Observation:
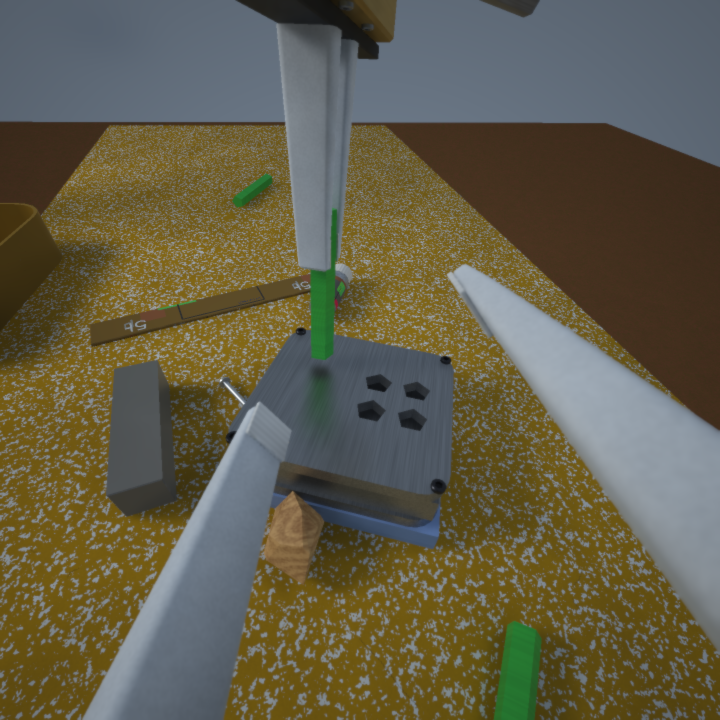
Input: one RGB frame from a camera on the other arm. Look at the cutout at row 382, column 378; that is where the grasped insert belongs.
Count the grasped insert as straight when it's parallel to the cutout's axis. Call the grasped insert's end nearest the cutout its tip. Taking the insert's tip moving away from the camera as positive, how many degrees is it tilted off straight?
-5°
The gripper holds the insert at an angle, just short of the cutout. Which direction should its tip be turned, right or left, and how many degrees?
Left, 2 degrees
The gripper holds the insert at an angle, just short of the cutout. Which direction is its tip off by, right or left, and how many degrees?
Right, 2 degrees
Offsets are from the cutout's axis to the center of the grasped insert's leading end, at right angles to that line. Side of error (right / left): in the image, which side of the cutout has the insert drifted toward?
Left
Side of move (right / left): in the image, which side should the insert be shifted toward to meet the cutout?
Right
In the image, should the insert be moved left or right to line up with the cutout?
Right
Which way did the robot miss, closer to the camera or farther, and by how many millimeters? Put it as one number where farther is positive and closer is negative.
+13.3 mm
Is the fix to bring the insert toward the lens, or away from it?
Toward the lens, 13.3 mm.
